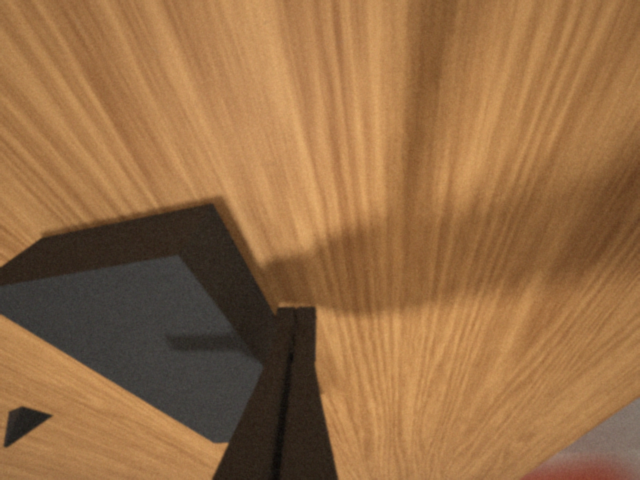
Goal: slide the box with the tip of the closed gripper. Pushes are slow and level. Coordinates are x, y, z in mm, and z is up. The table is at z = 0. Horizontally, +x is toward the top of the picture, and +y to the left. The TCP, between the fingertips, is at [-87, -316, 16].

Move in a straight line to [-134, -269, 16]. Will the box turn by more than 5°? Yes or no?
No

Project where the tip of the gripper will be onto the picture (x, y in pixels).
[228, 356]
